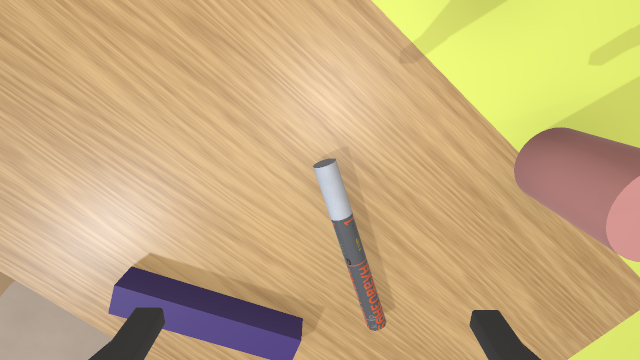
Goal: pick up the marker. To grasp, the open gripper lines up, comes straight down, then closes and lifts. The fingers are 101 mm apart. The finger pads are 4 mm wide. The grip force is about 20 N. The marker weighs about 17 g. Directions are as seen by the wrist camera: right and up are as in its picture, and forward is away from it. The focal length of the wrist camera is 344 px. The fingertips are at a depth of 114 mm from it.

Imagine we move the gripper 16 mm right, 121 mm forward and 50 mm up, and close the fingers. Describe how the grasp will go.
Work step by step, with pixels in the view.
Open fingertips: (267, 172) and (415, 174)
Their height above the table: 7 mm
Way in: clear.
The fingers overlap it by 10 mm from their tips.
Width at the pads: 17 mm
Once gripped, the pads press on it about 15° from head-on.
Weight: about 17 g
Center of mass: (352, 249), 62 mm horizontally from the middle of where it's gripped
The pads can hold that.
Answer: It's held firmly, and lifts cleanly.

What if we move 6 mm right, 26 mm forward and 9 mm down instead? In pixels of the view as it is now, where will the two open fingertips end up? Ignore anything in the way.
(207, 312) and (456, 314)

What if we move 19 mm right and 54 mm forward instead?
(253, 271) and (460, 273)

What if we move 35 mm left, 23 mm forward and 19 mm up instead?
(102, 243) and (356, 246)
